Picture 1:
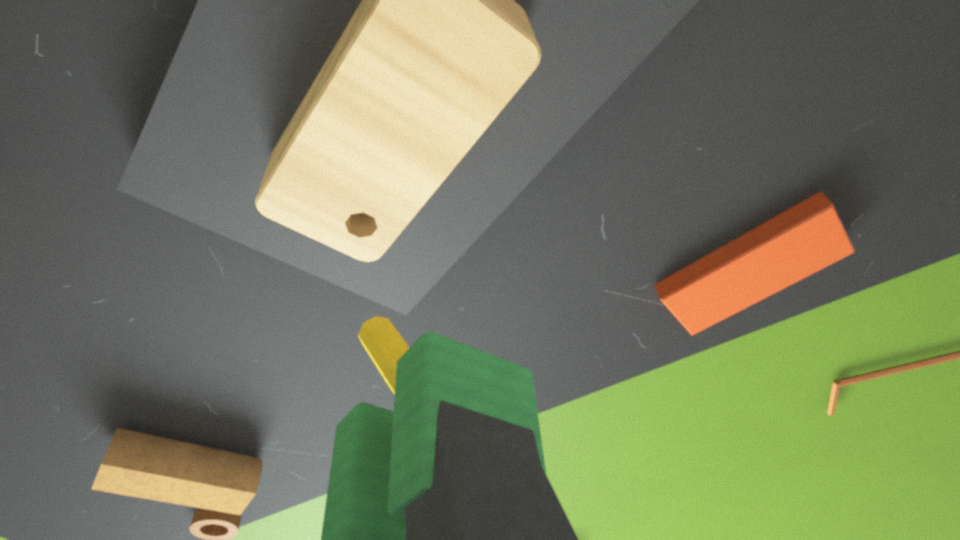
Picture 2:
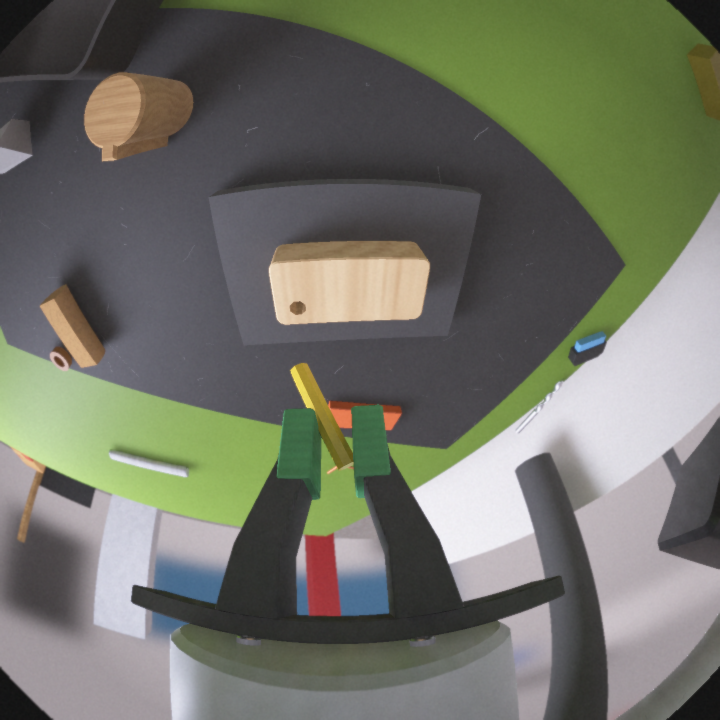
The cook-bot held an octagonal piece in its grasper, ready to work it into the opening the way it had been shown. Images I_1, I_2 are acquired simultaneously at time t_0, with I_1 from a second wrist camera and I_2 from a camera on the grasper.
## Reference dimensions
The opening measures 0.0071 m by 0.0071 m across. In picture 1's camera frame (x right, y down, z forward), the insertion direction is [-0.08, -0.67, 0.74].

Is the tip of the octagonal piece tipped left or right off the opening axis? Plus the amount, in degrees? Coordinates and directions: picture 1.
23 degrees left
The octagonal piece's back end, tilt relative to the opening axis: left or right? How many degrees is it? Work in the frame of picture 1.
23 degrees right
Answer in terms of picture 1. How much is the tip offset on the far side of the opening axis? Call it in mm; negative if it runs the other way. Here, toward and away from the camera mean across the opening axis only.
0.3
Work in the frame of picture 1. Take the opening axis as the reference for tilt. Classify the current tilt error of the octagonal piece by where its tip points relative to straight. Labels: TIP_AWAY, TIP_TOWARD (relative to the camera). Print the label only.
TIP_AWAY
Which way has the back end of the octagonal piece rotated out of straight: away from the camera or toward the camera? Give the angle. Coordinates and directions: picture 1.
Toward the camera, 15°
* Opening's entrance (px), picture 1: [361, 225]
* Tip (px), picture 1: [375, 331]
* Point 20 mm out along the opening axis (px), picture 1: [355, 284]
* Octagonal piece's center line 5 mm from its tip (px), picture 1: [384, 345]
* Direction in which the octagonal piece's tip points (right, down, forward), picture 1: [-0.50, -0.46, 0.74]
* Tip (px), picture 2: [299, 368]
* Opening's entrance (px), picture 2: [297, 308]
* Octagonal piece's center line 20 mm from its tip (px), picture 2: [322, 415]
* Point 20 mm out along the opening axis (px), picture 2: [294, 337]
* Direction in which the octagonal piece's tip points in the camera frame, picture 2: [-0.47, -0.77, 0.43]
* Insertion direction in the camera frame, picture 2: [-0.10, -0.70, 0.71]
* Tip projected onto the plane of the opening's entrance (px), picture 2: [302, 316]
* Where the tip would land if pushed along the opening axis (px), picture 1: [381, 228]
